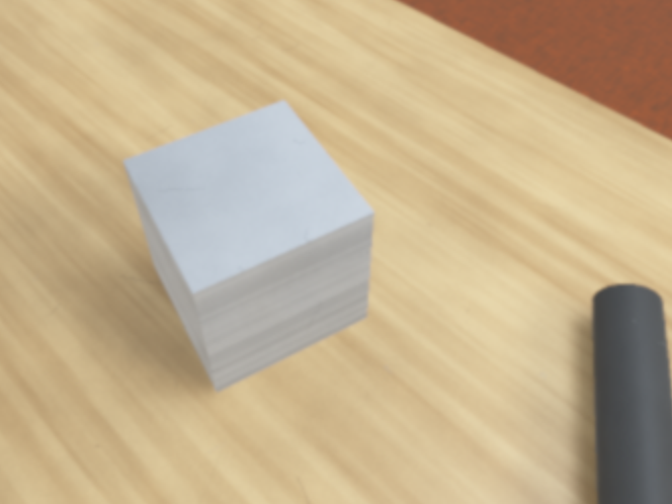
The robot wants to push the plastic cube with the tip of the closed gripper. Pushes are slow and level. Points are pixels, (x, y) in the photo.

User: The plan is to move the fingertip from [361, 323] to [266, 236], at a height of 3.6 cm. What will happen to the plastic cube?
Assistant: It slides along with almost no turn.
